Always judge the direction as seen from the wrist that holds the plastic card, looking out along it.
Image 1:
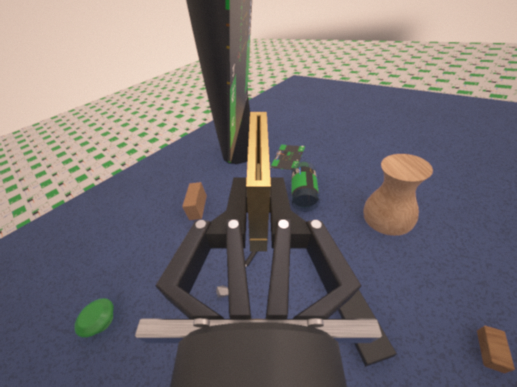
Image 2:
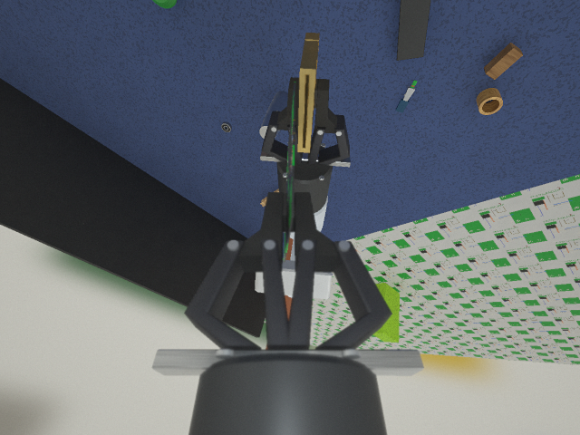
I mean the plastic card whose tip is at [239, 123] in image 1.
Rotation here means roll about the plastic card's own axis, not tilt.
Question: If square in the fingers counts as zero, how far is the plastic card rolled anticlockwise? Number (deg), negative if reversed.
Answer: -4.0
